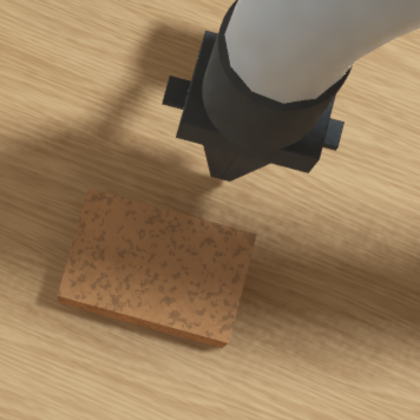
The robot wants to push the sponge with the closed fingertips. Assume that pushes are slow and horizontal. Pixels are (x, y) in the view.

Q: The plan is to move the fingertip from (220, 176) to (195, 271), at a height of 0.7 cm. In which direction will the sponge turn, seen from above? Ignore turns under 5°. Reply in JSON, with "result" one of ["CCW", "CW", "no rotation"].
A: {"result": "CW"}
